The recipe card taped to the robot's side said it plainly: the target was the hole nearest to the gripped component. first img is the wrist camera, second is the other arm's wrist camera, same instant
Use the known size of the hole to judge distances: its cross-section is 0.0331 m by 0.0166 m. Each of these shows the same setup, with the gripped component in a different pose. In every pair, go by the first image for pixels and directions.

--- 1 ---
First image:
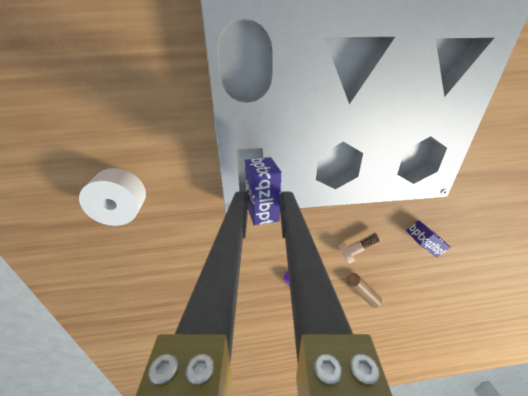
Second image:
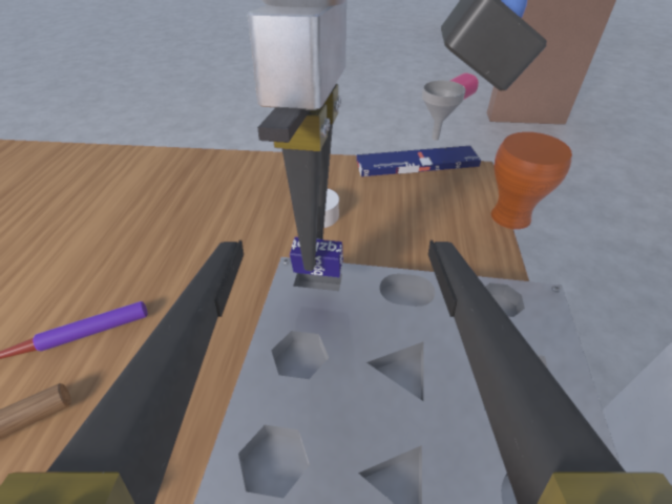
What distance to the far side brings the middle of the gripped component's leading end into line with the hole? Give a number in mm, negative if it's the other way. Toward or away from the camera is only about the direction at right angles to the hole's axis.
1

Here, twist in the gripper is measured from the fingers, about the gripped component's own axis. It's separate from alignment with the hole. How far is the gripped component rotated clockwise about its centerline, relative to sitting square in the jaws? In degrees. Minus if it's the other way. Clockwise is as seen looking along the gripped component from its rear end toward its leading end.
0
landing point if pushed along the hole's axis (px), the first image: [255, 169]

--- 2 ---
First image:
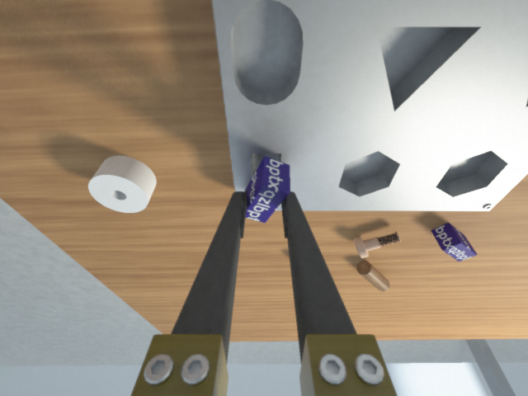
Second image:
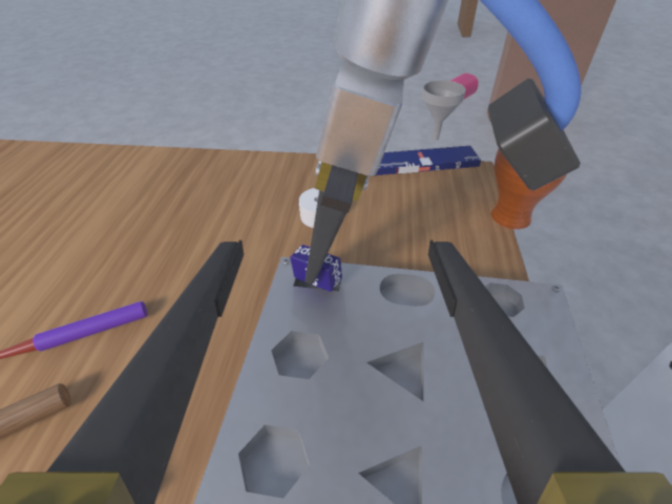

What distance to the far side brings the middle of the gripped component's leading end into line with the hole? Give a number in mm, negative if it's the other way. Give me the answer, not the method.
0

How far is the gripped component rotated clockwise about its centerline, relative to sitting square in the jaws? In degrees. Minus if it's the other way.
23

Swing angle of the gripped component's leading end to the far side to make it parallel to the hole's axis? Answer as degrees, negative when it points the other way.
4
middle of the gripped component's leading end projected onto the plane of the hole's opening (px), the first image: [265, 175]
